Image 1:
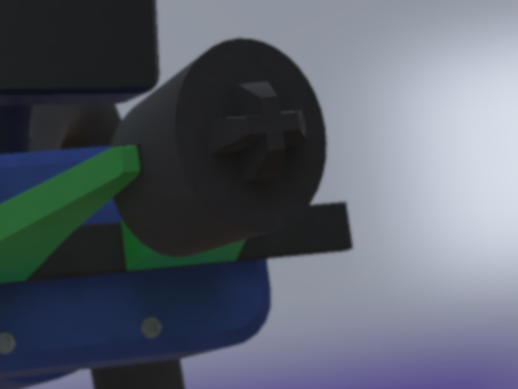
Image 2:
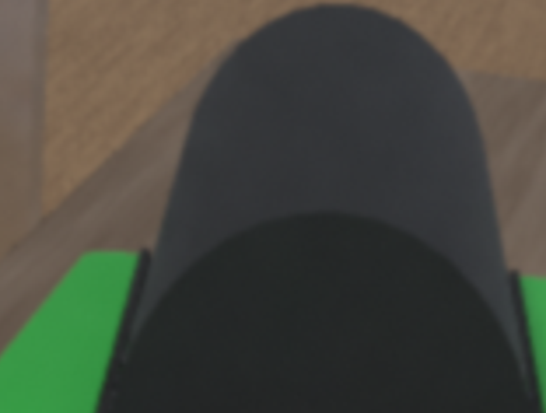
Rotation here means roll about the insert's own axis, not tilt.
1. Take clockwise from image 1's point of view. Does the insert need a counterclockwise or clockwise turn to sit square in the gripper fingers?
clockwise
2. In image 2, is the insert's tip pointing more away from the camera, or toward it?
away
